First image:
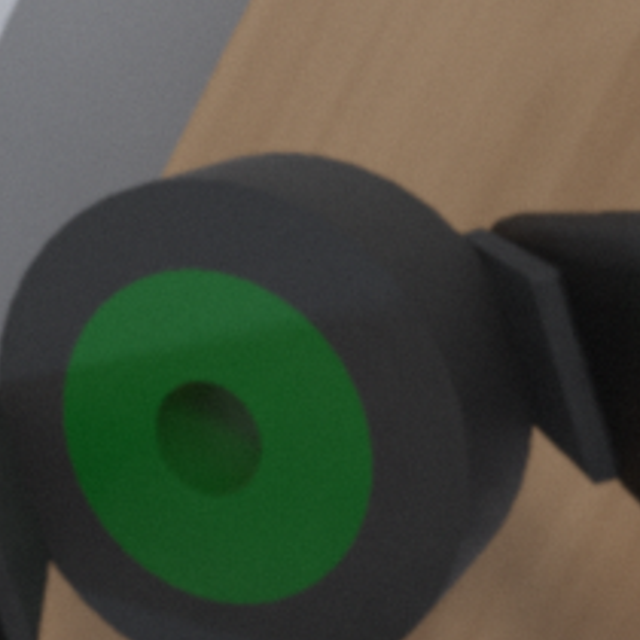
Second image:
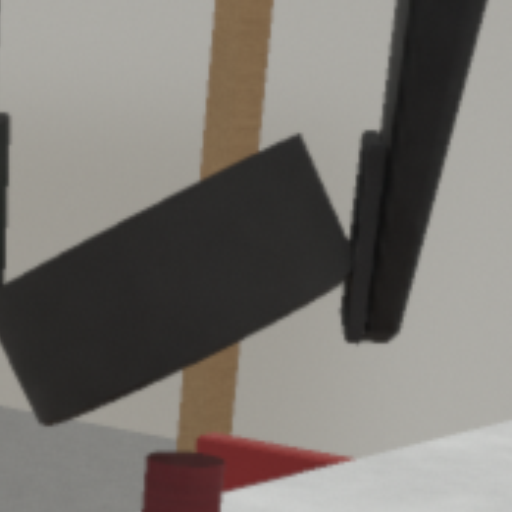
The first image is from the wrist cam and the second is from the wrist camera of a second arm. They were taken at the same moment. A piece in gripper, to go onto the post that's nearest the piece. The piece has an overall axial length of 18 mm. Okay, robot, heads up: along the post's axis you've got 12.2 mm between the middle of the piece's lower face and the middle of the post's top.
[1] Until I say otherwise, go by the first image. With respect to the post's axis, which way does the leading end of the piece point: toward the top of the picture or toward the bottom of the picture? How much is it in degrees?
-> 8° up

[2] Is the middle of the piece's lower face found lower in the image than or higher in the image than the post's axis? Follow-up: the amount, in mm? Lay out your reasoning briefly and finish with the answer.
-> Leading end at [296, 383], post at [322, 468]
Gap along the axis ≈ 12.2 mm
Pushed straight on, it lands at [286, 365]
Its miss has a component of 102.1 px toward the top of the picture
Scale that way ≈ 9.38 px/mm
Offset = 102.1 / 9.38 = 10.9 mm
Answer: 10.9 mm higher

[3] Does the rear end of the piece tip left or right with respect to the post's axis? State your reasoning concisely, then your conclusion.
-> Leading end at [296, 383]
10 mm back along its center line: [250, 411]
If it were straight, that would be at [305, 400]
The difference has a component of 54.2 px left
At about 11.19 px/mm, that's 54.2 / 11.19 = 4.8 mm
Its rear end leans asin(4.8 / 10) = 29° that way, so its leading end points right
Answer: Left
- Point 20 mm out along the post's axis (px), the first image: [345, 515]
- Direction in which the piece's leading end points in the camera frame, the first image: [0.57, -0.18, 0.80]
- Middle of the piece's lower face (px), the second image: [197, 349]
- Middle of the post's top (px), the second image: [185, 458]
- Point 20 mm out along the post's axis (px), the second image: [200, 296]
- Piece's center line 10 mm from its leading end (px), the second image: [164, 279]
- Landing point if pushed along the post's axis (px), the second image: [188, 442]
